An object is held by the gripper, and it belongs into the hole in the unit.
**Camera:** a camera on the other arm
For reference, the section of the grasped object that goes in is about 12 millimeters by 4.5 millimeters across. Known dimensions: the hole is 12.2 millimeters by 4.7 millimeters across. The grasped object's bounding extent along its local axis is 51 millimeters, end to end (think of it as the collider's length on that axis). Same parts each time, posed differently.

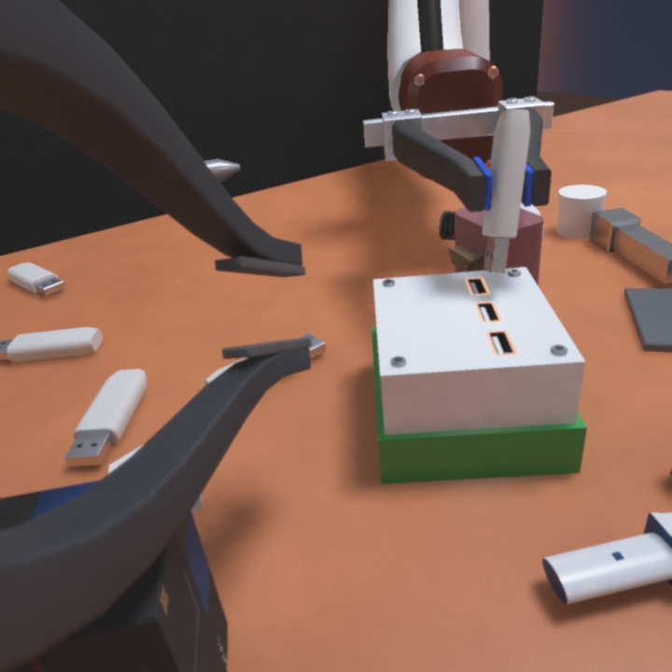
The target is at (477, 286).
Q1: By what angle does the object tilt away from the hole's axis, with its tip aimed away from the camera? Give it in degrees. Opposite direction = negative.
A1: -20
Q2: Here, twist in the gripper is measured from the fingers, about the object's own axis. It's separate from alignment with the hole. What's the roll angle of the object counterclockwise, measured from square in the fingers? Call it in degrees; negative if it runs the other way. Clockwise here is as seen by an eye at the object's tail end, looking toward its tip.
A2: 1
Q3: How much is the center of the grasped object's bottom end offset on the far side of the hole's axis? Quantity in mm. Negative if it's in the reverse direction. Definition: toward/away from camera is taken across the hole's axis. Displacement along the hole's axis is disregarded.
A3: -3.8
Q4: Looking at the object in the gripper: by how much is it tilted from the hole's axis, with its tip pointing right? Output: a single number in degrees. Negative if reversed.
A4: -5
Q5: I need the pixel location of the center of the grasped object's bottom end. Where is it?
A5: (494, 271)
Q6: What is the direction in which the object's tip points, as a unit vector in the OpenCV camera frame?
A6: [-0.07, 0.98, 0.21]

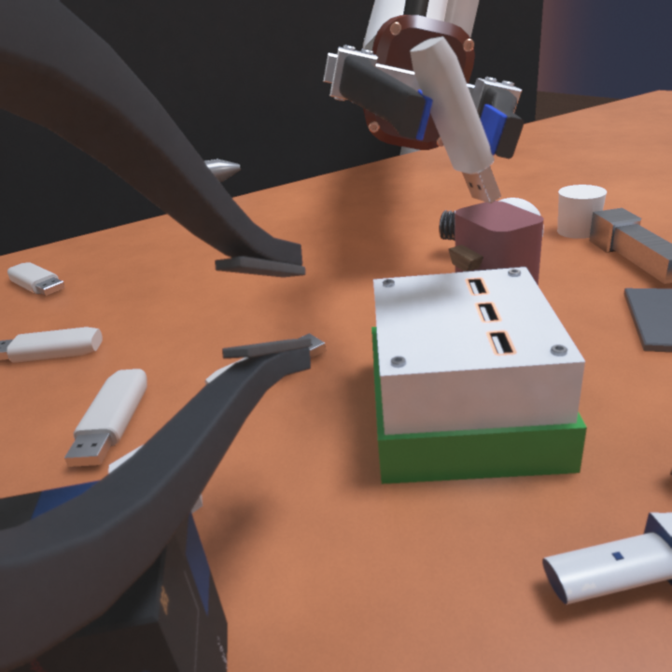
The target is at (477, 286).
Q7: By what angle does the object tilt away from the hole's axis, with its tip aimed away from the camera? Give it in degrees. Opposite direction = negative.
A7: 7
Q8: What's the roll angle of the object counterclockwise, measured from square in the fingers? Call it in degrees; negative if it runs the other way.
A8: 22
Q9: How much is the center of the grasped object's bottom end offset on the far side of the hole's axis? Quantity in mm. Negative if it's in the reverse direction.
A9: 3.0
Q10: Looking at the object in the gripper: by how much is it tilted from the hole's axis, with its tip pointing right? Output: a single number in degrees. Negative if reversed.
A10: 21
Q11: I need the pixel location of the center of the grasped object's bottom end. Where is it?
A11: (486, 197)
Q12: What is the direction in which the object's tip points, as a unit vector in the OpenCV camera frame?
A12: [0.46, 0.75, 0.48]

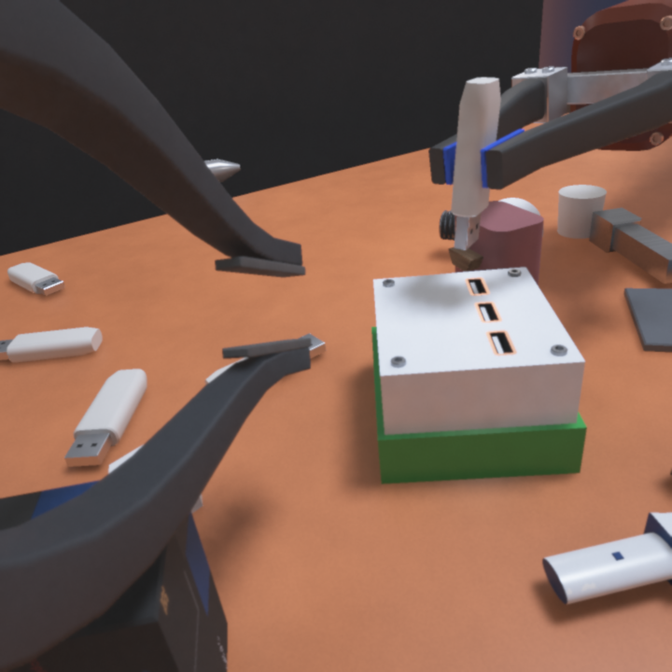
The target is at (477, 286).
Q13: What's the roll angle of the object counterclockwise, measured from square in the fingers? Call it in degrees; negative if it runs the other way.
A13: 14
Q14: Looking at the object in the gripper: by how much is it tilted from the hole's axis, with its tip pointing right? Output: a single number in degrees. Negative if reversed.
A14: -5
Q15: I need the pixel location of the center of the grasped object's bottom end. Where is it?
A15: (466, 243)
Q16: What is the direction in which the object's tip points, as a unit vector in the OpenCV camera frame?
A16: [0.02, 0.86, 0.51]

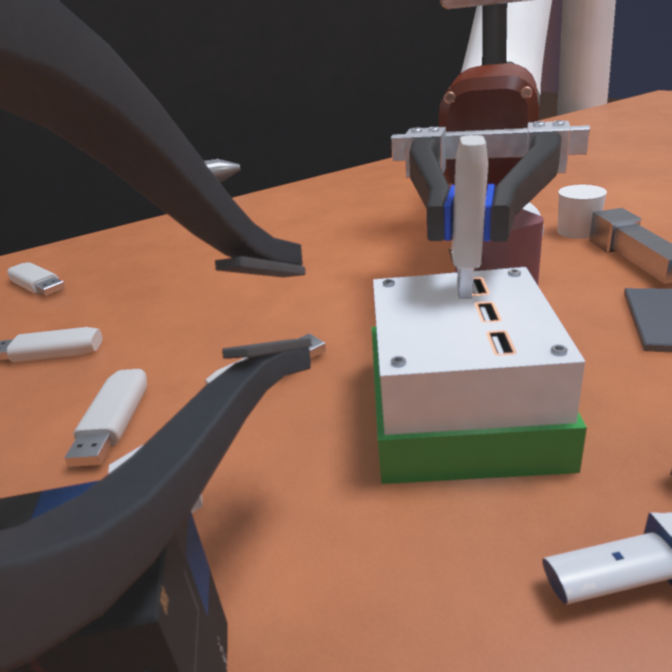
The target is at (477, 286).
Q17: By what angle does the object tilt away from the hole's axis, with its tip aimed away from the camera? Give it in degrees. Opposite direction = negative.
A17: 0
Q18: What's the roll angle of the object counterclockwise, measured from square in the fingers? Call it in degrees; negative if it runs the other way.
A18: 9
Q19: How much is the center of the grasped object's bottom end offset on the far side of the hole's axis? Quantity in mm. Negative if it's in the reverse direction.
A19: -4.4
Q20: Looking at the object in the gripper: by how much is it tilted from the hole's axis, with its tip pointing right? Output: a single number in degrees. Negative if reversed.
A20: -2
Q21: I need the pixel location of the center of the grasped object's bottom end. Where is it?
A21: (464, 291)
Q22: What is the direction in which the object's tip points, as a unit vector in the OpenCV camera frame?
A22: [0.06, 0.86, 0.51]

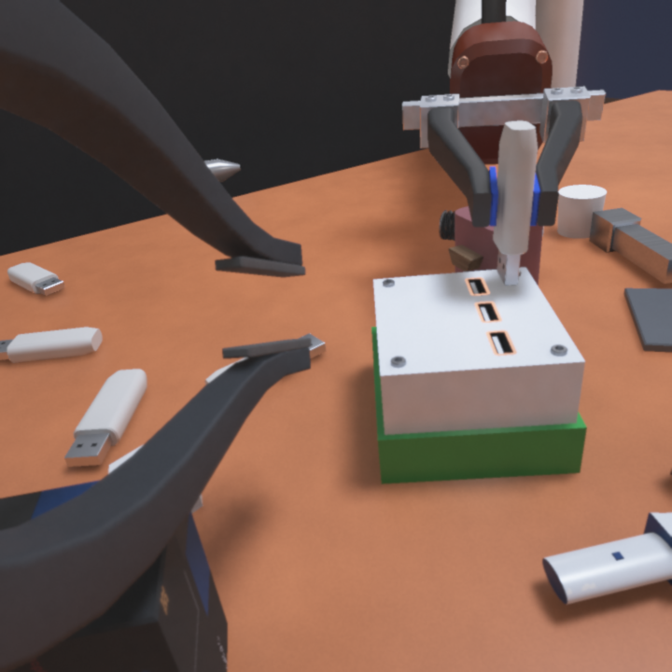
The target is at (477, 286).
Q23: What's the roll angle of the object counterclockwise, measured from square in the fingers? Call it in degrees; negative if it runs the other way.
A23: 10
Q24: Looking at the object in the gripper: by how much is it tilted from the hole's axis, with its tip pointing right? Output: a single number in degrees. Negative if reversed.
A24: -1
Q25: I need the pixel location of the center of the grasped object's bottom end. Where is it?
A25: (507, 278)
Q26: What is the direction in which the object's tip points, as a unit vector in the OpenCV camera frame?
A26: [0.08, 0.86, 0.51]

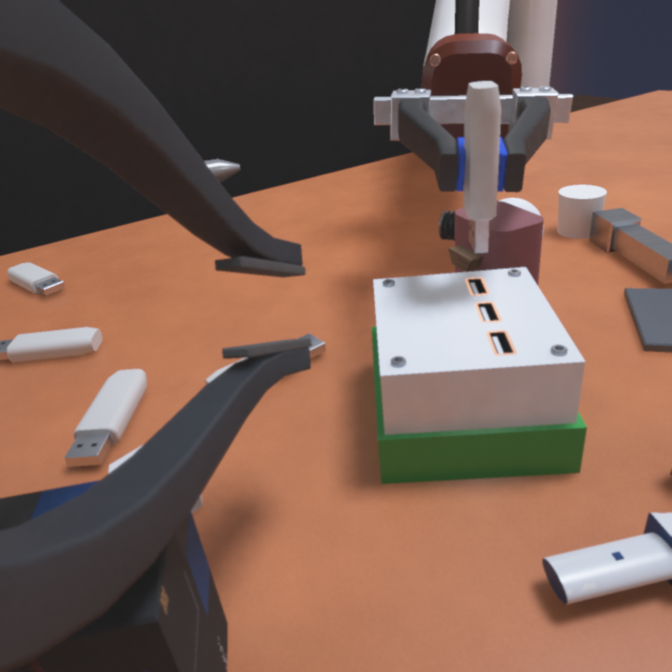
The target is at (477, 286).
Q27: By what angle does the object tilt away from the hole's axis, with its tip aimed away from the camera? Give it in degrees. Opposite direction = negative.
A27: 0
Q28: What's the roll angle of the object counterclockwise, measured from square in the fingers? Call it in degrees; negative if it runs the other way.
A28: 8
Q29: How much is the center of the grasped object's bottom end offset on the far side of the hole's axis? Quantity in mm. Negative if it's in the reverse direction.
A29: 0.0
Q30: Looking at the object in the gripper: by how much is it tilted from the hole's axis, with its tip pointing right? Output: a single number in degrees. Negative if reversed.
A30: 0
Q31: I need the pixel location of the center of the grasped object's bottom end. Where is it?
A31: (478, 246)
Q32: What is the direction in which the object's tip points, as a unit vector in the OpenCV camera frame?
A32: [0.10, 0.85, 0.51]

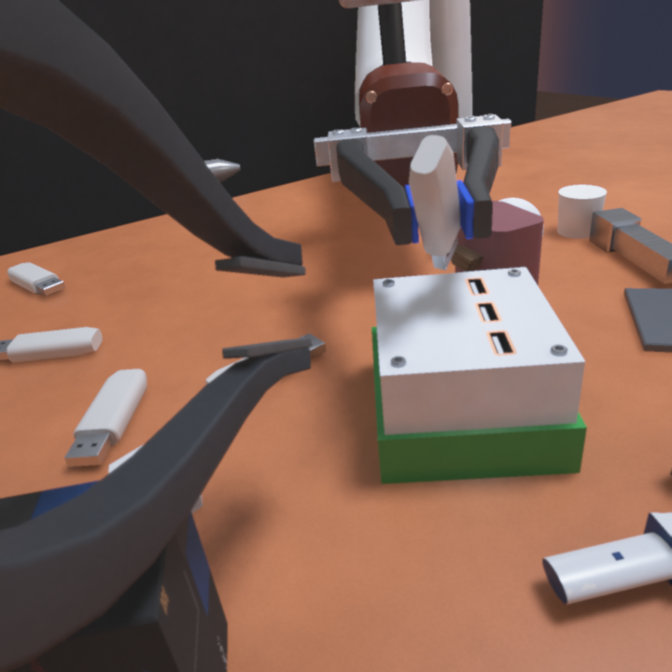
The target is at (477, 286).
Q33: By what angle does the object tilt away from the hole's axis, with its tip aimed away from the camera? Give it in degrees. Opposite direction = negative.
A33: 35
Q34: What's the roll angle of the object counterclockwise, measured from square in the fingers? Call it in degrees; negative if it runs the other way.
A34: -28
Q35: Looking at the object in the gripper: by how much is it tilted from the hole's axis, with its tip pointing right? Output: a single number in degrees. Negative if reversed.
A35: 4
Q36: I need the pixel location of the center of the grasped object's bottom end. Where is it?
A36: (446, 255)
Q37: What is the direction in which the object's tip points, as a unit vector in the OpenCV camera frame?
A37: [0.26, 0.41, 0.88]

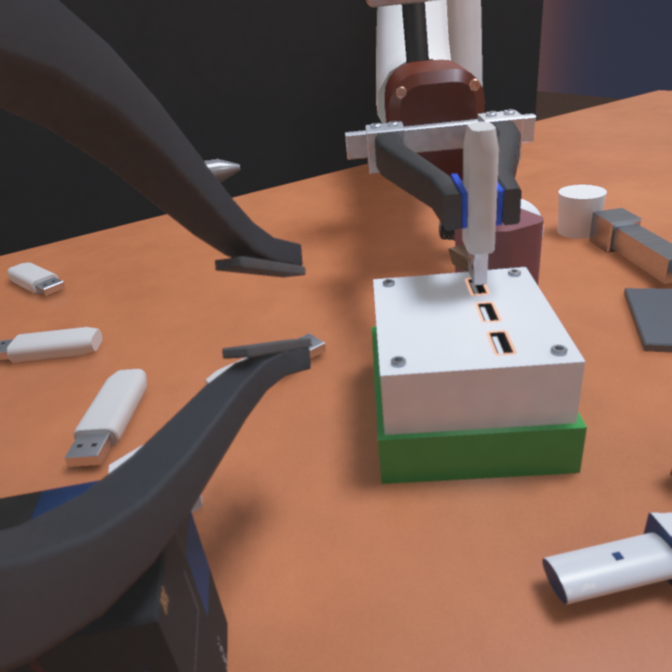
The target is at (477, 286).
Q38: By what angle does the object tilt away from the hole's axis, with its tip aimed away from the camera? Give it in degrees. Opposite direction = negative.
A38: 0
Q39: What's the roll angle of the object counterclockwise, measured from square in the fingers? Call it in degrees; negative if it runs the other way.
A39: 0
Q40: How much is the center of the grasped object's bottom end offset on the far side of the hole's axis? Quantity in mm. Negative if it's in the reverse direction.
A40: 0.0
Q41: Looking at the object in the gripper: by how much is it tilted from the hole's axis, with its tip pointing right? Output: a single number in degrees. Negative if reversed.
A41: 0
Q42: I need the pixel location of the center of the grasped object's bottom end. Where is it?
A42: (477, 277)
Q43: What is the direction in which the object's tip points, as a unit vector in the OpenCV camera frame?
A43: [0.10, 0.86, 0.51]
